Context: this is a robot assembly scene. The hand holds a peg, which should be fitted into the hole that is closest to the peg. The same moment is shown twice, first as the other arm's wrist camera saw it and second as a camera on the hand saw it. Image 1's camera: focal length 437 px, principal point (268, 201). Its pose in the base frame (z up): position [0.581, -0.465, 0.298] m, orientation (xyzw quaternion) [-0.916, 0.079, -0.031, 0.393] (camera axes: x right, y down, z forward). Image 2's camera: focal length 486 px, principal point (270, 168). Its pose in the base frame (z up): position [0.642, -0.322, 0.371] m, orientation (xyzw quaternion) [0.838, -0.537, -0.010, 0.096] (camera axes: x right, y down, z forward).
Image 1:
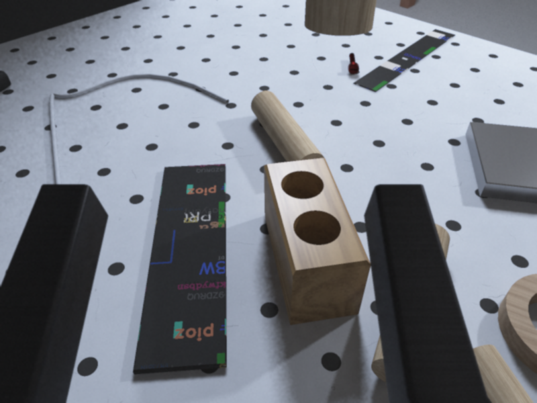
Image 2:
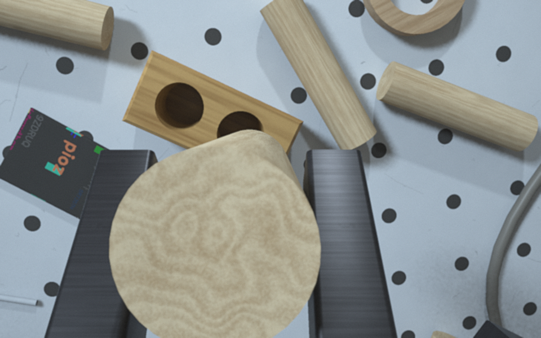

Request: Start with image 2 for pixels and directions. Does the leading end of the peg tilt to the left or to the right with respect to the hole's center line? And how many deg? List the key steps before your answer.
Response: Leading end at (249, 169)
50 mm back along its center line: (236, 200)
If it were straight, that would be at (263, 221)
The difference has a component of 26.5 px to the left
At about 6.16 px/mm, that's 26.5 / 6.16 = 4.3 mm
Its rear end leans asin(4.3 / 50) = 5° that way, so its leading end points to the right
=> 5 degrees right
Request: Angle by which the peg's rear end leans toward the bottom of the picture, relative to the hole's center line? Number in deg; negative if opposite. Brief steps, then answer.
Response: Leading end at (249, 169)
50 mm back along its center line: (236, 200)
If it were straight, that would be at (263, 221)
The difference has a component of 21.6 px toward the top of the picture
At about 5.97 px/mm, that's 21.6 / 5.97 = 3.6 mm
Its rear end leans asin(3.6 / 50) = 4° that way, so its leading end points toward the bottom of the picture
=> -4
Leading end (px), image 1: (338, 25)
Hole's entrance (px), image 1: (317, 227)
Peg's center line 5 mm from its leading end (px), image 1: (339, 8)
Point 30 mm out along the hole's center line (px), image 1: (322, 175)
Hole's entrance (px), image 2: (240, 134)
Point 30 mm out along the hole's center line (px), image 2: (242, 142)
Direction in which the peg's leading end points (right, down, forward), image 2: [0.00, -0.10, 0.99]
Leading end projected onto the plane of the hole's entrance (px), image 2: (240, 134)
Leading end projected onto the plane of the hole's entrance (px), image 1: (317, 227)
